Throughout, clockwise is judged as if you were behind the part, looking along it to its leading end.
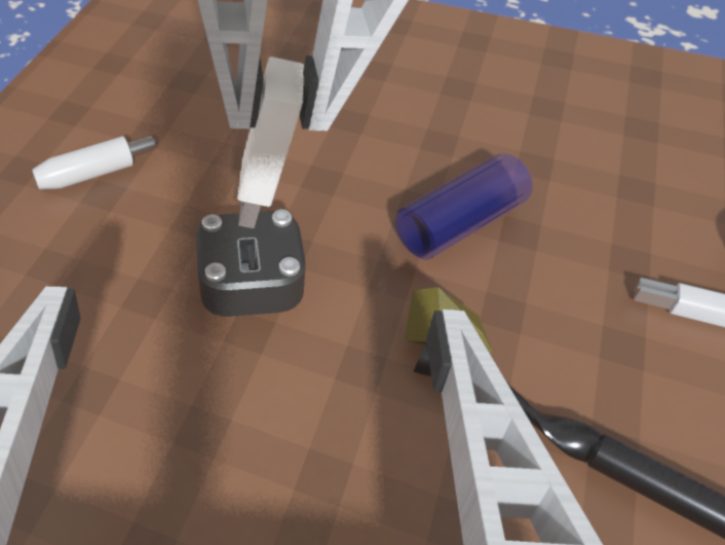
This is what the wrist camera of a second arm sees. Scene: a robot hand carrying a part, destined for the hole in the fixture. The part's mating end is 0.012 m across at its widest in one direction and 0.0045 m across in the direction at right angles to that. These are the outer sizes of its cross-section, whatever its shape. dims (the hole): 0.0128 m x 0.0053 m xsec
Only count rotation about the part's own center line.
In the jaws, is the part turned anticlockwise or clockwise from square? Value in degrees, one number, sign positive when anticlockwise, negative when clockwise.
-9.7
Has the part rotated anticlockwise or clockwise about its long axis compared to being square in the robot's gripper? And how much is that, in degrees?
Clockwise, 9.7°
